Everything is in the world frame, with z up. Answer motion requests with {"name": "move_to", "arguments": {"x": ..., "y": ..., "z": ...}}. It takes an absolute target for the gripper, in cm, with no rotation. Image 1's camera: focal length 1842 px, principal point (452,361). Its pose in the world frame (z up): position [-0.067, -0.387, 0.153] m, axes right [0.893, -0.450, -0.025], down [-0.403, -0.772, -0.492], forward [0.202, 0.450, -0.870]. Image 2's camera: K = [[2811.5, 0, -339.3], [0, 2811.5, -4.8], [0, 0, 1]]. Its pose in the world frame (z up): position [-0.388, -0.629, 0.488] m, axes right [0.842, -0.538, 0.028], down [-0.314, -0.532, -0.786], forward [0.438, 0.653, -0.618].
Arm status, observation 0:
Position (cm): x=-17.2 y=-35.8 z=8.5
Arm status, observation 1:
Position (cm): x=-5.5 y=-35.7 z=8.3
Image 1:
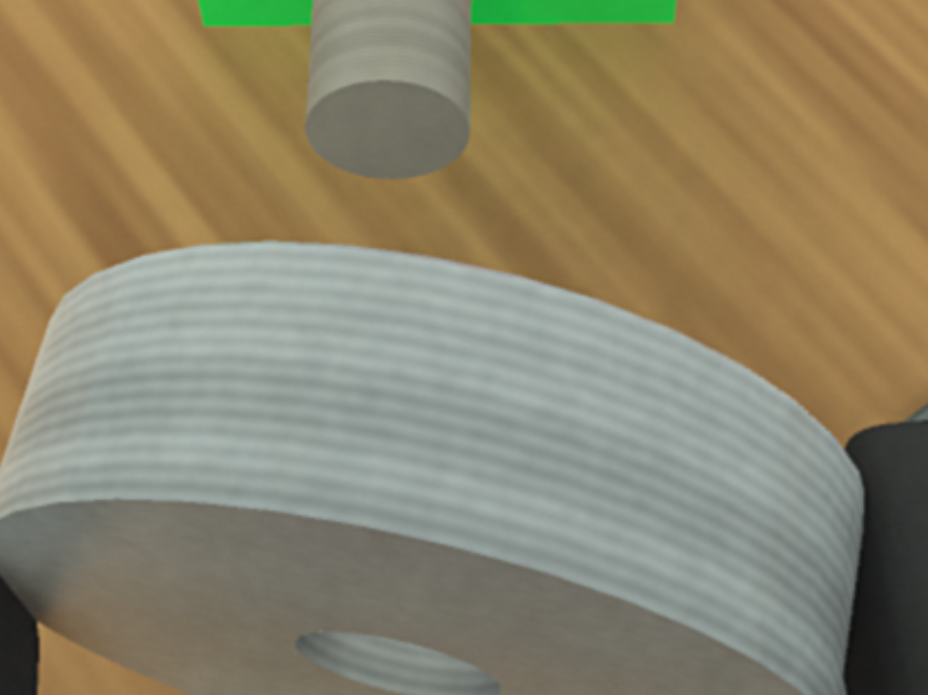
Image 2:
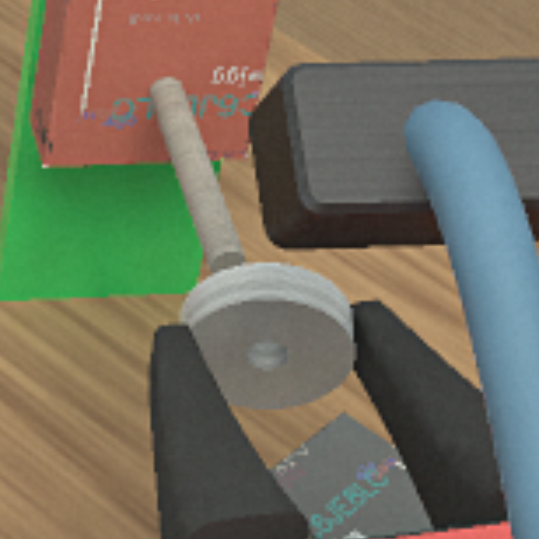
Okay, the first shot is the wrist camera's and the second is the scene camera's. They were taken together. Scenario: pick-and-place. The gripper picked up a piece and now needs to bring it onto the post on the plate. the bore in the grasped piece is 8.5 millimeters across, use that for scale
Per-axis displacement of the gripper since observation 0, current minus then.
x=11.7 y=0.1 z=-0.2
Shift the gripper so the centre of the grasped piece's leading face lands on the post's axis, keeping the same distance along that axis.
{"name": "move_to", "arguments": {"x": -5.8, "y": -35.6, "z": 8.2}}
